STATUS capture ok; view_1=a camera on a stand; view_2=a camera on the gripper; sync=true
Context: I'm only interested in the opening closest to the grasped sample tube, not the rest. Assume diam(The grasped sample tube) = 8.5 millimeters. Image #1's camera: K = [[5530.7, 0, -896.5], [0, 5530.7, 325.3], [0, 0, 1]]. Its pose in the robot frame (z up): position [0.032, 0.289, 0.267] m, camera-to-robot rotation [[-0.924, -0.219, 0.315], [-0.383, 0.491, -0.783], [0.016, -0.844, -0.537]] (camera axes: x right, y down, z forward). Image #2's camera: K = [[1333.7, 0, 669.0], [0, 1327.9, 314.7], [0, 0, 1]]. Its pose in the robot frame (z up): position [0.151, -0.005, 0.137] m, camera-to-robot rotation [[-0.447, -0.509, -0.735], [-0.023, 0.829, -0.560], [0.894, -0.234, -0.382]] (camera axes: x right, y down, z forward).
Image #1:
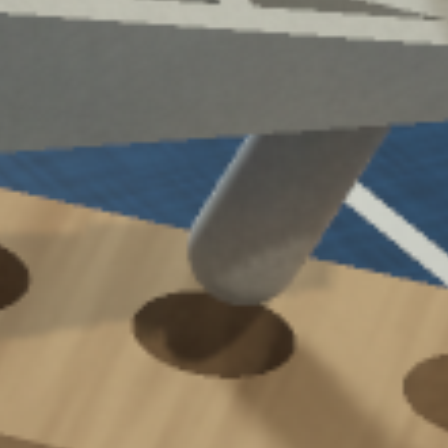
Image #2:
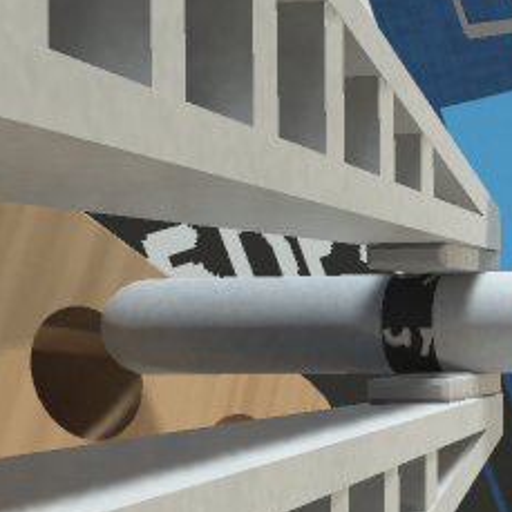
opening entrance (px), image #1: (213, 333)
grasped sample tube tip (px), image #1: (220, 288)
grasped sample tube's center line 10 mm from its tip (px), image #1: (280, 193)
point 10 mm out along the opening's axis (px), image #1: (230, 219)
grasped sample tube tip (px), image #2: (108, 327)
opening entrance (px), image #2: (89, 372)
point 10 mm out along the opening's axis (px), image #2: (174, 347)
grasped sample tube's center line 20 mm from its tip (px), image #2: (324, 324)
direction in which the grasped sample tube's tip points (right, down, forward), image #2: [-0.99, 0.01, 0.13]
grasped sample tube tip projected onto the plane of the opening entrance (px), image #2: (95, 331)
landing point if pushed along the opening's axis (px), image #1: (217, 306)
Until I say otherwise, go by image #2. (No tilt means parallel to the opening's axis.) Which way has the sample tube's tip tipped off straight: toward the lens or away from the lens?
Toward the lens, by 13°.
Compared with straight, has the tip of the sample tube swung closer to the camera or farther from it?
closer
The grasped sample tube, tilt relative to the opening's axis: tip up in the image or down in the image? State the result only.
up
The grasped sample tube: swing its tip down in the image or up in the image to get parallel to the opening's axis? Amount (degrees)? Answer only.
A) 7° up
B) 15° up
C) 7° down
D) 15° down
D
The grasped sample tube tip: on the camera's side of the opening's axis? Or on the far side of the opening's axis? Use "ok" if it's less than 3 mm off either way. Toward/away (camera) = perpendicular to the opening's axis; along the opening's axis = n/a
ok
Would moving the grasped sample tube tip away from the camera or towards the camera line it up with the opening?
towards
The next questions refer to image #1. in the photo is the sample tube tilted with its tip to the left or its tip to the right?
left
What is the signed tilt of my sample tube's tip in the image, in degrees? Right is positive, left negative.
-19°
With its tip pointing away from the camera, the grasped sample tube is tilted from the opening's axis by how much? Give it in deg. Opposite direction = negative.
5
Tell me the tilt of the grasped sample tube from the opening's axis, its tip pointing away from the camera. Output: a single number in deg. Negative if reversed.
5
